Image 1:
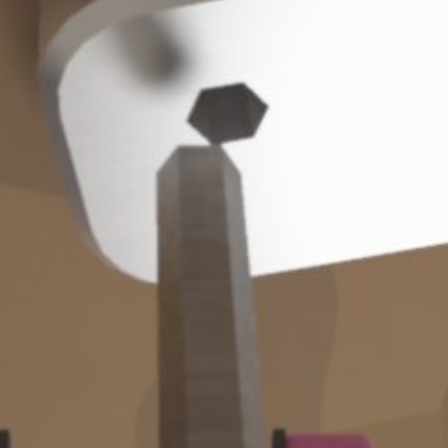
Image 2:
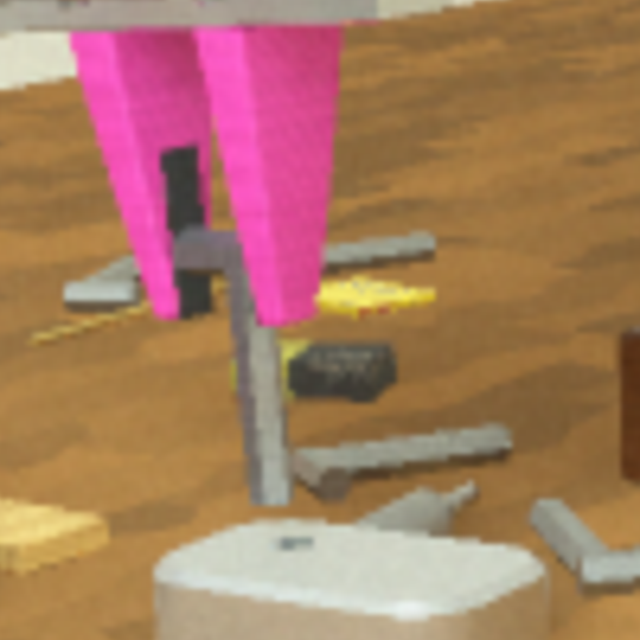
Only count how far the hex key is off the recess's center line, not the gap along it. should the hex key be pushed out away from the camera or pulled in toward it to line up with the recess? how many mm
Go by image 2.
pulled in toward the camera, 2 mm

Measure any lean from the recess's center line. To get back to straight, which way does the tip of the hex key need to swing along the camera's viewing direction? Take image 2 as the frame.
Away from the camera

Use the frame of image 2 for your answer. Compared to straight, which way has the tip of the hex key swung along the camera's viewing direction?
Toward the camera

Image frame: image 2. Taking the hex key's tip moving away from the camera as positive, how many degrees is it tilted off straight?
-1.8°

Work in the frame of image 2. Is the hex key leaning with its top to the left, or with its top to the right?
Top to the left

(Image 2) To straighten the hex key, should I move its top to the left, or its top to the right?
Top to the right

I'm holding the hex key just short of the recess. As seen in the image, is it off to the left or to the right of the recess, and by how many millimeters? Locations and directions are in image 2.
To the left, 3 mm

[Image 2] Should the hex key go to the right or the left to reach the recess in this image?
The right
